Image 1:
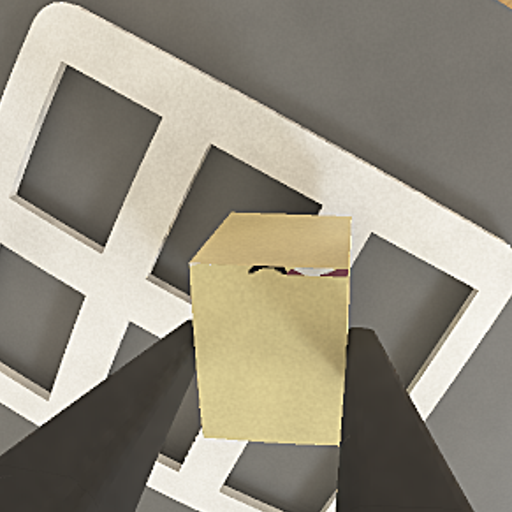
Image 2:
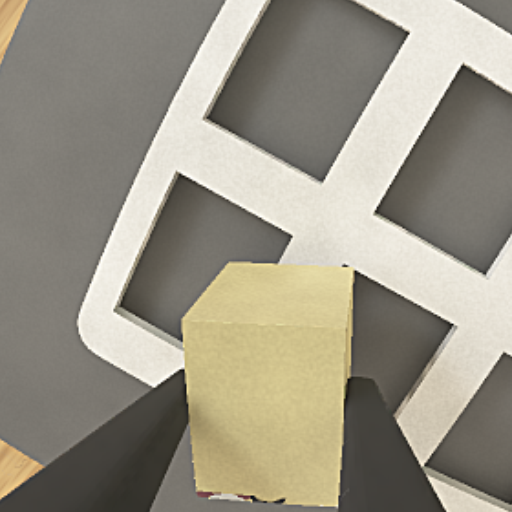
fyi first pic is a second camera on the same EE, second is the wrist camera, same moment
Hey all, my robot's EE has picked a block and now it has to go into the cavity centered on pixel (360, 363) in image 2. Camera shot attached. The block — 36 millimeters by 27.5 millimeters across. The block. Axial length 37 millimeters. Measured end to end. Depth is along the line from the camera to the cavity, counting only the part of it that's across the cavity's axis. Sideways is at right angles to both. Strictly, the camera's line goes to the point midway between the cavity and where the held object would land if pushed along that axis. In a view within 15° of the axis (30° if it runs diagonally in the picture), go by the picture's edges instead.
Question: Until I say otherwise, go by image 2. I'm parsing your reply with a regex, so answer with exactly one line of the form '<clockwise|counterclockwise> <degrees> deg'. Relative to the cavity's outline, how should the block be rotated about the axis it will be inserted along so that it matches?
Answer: clockwise 27 deg
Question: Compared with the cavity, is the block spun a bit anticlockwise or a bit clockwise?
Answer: anticlockwise
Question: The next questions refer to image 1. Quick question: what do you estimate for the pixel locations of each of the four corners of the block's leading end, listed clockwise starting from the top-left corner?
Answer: (231, 212), (351, 216), (347, 359), (236, 354)
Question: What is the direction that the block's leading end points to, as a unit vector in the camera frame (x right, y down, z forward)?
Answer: [-0.04, -0.26, 0.96]
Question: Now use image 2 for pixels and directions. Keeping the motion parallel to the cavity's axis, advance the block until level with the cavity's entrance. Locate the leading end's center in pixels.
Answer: (294, 328)
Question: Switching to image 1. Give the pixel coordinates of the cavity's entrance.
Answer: (229, 243)
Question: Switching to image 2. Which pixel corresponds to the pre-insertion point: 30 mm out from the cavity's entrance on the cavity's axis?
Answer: (356, 424)
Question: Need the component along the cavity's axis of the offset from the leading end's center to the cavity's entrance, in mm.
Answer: 8 mm
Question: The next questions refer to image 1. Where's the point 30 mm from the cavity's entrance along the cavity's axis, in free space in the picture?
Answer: (200, 286)
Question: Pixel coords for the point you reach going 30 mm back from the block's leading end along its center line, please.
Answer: (274, 344)
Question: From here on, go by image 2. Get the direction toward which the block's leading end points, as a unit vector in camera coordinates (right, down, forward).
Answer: [-0.01, -0.28, 0.96]
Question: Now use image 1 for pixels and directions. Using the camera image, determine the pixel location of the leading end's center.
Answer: (290, 288)
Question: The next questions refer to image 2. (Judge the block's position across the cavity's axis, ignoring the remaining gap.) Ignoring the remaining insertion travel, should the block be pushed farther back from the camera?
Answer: Yes.
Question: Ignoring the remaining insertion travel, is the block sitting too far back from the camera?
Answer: No.
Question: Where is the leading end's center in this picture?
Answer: (290, 341)
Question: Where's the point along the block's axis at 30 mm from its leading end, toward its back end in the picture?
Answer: (270, 402)
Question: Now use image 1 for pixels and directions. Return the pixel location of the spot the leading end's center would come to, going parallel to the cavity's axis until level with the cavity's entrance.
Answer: (294, 277)
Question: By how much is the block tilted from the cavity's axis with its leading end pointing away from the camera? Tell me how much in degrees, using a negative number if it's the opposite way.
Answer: 0
